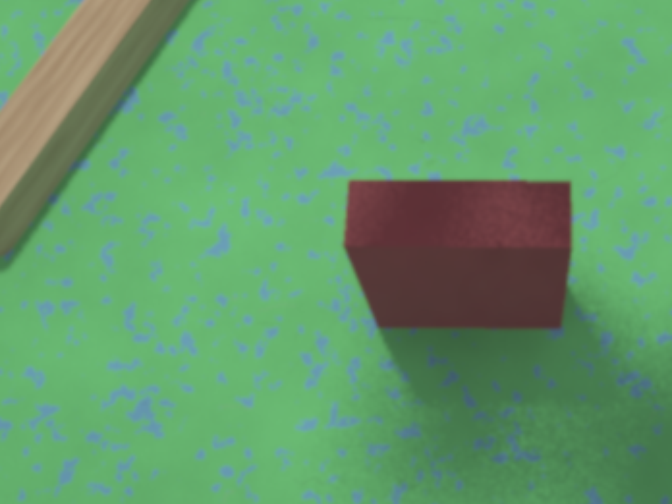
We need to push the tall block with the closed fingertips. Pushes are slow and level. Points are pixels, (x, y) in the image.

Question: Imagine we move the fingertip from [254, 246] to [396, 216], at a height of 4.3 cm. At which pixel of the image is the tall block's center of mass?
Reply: [464, 261]

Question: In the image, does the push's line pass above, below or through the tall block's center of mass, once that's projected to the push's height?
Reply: Above it

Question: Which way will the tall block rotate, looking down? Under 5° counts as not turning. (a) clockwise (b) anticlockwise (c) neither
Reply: a
